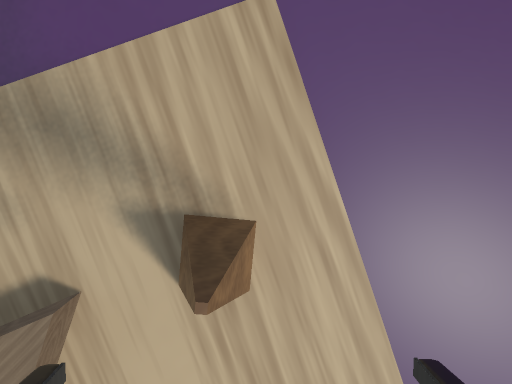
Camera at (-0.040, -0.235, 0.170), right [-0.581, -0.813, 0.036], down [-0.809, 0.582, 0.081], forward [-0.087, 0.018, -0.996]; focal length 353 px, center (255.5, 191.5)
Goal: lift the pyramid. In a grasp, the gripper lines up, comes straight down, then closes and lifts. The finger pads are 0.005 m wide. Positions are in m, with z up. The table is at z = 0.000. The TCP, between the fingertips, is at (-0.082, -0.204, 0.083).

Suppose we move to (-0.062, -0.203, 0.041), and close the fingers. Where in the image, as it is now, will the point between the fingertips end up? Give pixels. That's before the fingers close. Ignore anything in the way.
(207, 263)

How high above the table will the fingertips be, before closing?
0.041 m

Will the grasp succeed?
Yes
